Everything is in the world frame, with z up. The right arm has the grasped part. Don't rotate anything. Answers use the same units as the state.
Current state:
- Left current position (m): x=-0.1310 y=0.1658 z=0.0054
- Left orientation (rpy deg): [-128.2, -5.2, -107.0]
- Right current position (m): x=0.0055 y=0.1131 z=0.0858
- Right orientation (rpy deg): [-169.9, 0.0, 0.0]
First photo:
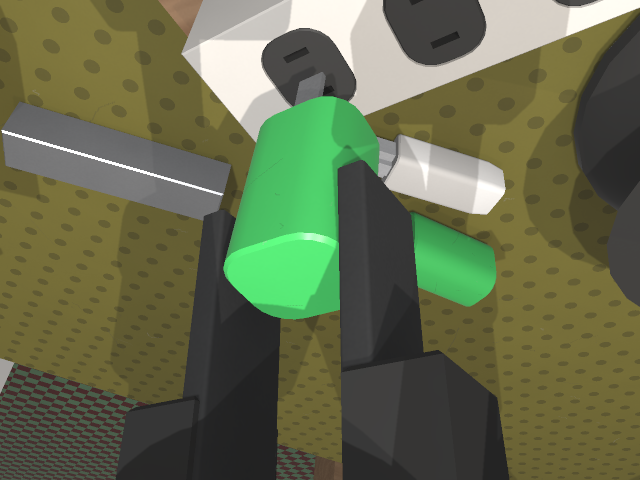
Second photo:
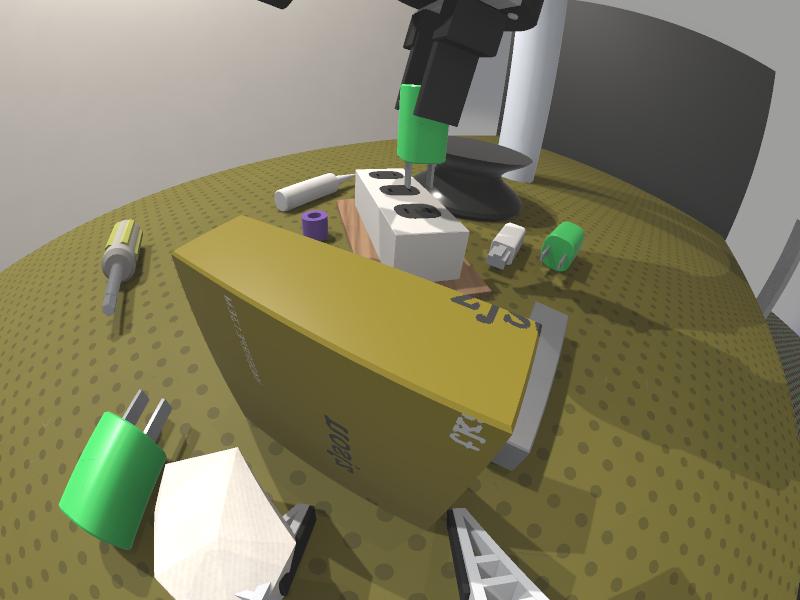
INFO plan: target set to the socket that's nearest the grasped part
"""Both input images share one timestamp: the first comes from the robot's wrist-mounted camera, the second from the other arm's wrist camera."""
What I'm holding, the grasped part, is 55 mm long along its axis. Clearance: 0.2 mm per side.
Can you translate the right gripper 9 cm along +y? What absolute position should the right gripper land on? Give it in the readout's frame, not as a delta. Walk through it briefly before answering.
Now at x=0.0055 y=0.1131 z=0.0858
Move by x=0.0000 y=0.0900 z=0.0000
x: 0.0055 + 0.0000 = 0.0055
y: 0.1131 + 0.0900 = 0.2031
z: 0.0858 + 0.0000 = 0.0858
Answer: x=0.0055 y=0.2031 z=0.0858
